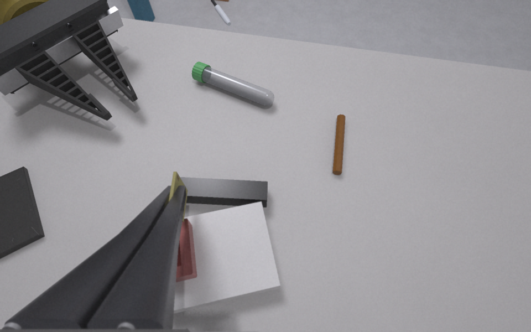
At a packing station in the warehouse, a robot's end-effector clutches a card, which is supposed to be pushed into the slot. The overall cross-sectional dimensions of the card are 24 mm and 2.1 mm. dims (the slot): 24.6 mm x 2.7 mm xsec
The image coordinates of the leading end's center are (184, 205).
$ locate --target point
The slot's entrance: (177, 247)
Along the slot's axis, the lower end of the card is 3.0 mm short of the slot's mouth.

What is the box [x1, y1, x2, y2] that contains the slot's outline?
[174, 229, 180, 266]

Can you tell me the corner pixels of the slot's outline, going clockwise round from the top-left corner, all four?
(174, 230), (178, 229), (180, 265), (176, 266)

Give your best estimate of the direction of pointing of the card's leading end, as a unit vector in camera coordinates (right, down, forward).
[0.00, 0.46, 0.89]

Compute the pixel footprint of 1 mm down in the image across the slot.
1.5

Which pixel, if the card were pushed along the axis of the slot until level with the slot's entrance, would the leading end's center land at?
(185, 207)

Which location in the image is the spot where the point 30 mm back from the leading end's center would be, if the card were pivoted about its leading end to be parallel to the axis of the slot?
(172, 188)

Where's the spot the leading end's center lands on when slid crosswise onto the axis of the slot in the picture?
(176, 246)

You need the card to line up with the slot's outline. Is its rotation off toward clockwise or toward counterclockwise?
It's off toward clockwise.

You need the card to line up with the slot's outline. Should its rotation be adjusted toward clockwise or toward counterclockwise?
It should be adjusted toward counterclockwise.

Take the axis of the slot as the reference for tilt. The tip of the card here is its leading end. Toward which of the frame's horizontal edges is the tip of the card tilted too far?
Toward the top edge

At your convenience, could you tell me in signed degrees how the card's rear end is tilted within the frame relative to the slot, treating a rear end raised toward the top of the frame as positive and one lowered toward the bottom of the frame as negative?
-2°

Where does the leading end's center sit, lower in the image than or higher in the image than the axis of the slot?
Higher

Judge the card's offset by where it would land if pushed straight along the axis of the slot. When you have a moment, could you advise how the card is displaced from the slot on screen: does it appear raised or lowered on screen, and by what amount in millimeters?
Raised, 29.2 mm
